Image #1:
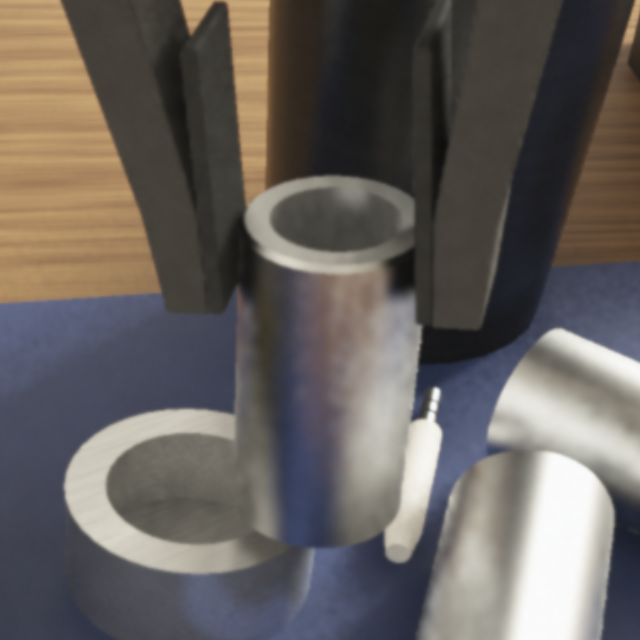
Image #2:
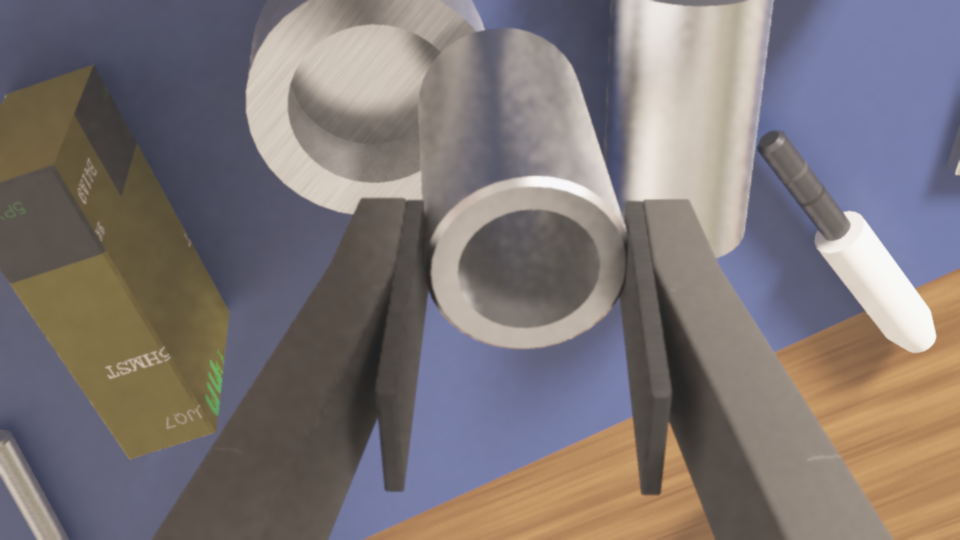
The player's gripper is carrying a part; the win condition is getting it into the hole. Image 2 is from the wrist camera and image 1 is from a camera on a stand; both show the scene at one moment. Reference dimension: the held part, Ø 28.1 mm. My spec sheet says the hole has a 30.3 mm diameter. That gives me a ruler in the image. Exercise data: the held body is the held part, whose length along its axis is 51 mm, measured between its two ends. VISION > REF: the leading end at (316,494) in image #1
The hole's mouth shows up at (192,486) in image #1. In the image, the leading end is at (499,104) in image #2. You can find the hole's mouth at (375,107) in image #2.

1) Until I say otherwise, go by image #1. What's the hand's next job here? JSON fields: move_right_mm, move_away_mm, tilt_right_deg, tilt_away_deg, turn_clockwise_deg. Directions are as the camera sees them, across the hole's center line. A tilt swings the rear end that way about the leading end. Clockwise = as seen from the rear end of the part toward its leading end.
{"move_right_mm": -21.1, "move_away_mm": 3.3, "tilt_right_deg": 3, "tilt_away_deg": -1, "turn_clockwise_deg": 0}
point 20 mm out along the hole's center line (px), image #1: (198,392)
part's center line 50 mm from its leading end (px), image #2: (527,264)
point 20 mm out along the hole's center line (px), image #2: (380,162)
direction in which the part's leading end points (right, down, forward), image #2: [-0.06, -0.56, 0.83]
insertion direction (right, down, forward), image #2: [-0.12, -0.56, 0.82]
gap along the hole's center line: 0.0036 m
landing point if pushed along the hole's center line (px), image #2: (496,95)
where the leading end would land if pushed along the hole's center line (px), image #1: (314,510)
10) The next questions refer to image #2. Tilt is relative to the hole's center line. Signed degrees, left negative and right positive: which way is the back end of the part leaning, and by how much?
-3°
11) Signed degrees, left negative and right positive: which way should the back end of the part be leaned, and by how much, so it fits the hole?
+3°
